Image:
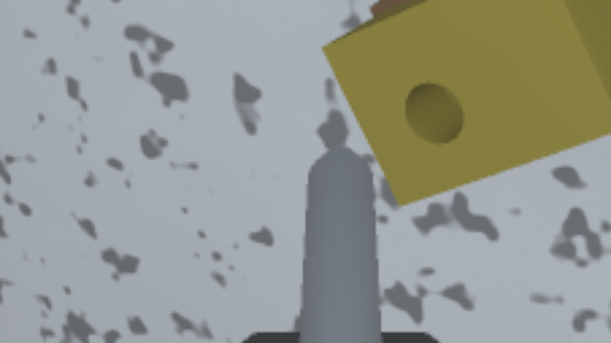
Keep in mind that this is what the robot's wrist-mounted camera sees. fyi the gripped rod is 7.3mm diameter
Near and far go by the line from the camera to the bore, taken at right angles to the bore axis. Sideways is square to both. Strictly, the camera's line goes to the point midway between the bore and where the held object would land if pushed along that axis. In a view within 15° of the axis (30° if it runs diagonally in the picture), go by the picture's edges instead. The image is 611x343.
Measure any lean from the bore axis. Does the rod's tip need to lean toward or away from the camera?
It needs to lean toward the camera.
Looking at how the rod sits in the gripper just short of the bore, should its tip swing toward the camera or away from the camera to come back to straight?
Its tip should swing 21.0° toward the camera.
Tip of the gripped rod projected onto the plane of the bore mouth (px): [431, 93]
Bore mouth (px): [434, 113]
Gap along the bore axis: 24.5 mm
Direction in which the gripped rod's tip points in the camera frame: [0.00, -0.30, 0.95]
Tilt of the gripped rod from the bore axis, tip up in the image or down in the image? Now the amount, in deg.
Up, 20.3°
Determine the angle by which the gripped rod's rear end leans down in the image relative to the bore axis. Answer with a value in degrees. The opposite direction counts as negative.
20.3
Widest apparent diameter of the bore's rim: 65 px
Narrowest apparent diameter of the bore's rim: 54 px
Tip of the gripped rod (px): [340, 163]
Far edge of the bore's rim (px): [412, 130]
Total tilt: 28.9°
